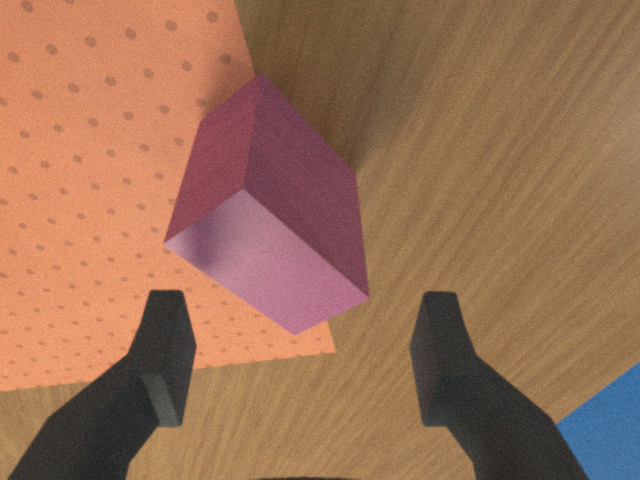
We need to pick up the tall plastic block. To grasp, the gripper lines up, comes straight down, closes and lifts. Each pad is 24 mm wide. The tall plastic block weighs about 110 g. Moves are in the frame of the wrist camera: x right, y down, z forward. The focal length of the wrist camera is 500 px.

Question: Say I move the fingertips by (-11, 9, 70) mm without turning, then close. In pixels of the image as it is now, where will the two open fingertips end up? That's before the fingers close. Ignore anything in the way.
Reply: (207, 313) and (357, 314)

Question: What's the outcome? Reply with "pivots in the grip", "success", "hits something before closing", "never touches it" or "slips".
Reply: never touches it
